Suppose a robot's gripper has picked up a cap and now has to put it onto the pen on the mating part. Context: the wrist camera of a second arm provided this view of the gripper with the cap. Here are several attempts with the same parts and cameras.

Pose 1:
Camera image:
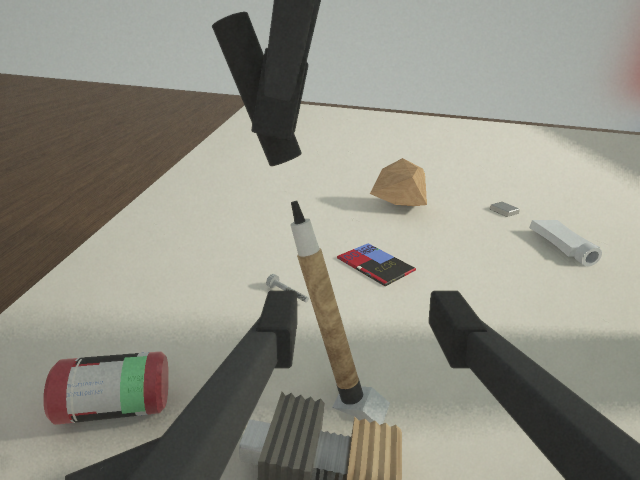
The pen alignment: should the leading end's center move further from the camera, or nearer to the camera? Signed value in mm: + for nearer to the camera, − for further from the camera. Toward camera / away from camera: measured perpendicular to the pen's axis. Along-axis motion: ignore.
-1
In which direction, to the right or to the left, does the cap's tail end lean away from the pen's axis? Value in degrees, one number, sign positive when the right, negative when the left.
-6
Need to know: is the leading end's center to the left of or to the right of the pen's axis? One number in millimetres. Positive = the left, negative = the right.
-2
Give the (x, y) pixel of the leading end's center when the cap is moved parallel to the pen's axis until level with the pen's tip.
(298, 201)

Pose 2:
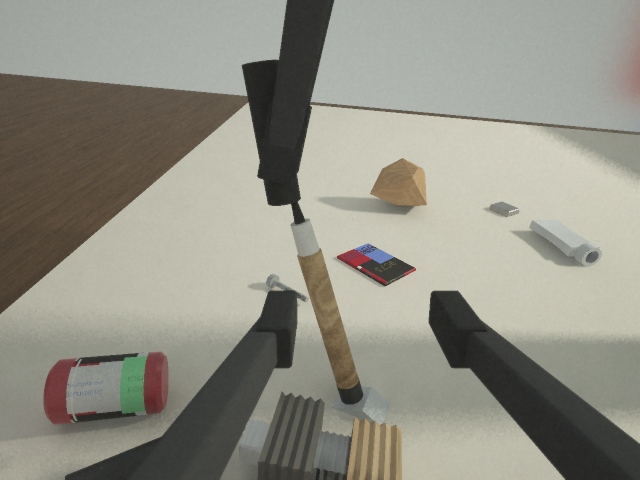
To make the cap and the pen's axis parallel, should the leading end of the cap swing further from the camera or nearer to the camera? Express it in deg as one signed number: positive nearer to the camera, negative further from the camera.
1
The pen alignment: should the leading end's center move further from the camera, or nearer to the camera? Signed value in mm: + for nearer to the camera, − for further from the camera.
1
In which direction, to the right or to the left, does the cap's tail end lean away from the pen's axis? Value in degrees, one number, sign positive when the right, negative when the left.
7
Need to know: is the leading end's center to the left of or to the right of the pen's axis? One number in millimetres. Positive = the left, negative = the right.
4
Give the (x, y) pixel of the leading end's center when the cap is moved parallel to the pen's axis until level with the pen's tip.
(285, 204)

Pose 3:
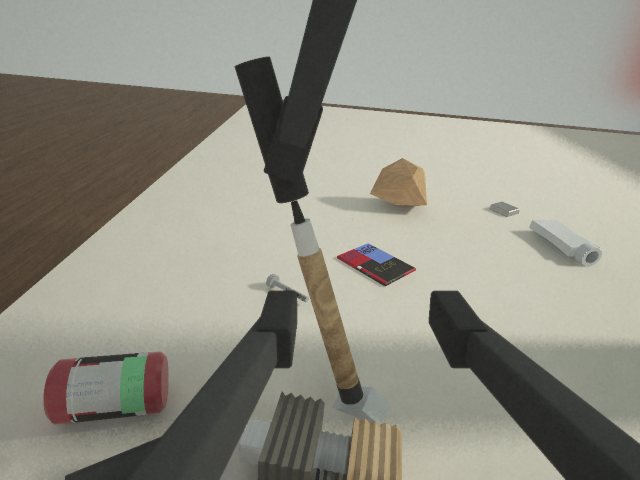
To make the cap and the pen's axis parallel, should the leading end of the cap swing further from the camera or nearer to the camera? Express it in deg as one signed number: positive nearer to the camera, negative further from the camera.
0
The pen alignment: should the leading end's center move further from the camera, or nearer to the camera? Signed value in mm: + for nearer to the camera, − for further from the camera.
0
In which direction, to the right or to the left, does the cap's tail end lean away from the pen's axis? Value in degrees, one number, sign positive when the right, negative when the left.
0
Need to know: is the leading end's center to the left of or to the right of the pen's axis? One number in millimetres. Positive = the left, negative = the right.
0
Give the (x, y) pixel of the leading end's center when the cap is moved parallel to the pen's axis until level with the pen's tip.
(294, 201)

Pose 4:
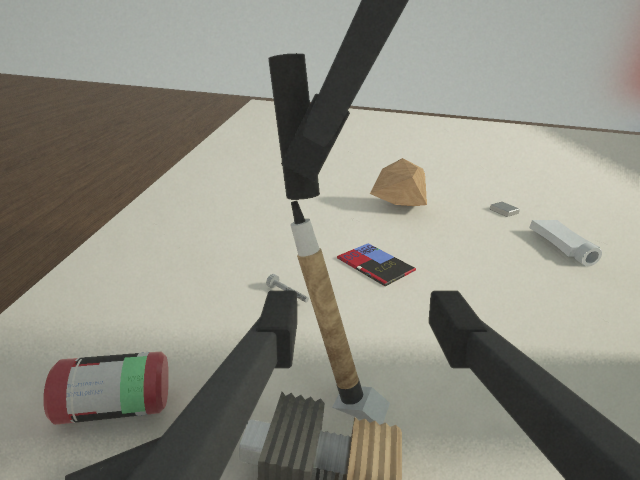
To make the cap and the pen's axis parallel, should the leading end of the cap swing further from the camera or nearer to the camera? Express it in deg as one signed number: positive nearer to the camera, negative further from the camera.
-2
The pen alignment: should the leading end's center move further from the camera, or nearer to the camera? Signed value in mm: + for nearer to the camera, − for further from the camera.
-1
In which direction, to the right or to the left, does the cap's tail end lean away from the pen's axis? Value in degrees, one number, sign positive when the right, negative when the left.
9
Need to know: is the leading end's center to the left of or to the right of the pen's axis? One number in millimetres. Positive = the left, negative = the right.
-4
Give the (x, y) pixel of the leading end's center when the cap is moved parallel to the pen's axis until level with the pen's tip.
(304, 199)
